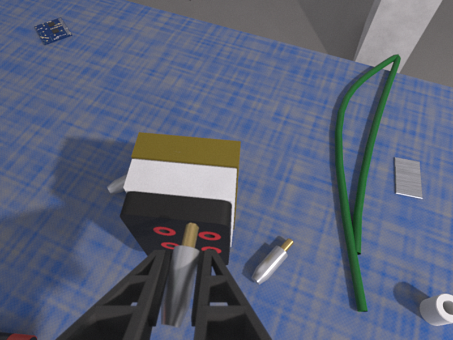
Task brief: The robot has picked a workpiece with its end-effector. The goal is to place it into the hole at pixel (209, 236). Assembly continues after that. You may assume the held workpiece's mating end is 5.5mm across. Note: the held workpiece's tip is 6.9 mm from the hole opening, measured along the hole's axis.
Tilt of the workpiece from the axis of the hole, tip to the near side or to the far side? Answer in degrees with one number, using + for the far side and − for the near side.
-0.5
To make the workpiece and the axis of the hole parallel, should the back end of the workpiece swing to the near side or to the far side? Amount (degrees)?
near side, 0.5°
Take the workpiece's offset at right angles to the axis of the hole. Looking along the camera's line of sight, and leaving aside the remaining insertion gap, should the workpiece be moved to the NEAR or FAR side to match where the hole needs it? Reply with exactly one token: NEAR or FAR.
FAR
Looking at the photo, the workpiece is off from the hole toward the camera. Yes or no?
Yes
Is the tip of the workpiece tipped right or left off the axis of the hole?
right
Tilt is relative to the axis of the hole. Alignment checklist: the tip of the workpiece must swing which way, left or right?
left
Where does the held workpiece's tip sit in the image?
[192, 224]
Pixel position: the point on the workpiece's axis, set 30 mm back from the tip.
[176, 299]
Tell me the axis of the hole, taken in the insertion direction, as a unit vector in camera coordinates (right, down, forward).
[0.11, -0.85, 0.51]
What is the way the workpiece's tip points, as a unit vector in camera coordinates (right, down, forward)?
[0.15, -0.85, 0.50]
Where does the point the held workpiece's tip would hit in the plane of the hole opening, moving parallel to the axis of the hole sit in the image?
[195, 210]
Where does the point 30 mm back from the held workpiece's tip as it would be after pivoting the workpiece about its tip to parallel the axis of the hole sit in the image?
[179, 299]
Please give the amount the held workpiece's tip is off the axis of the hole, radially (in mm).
31.2 mm
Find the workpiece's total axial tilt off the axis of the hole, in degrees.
2.6°
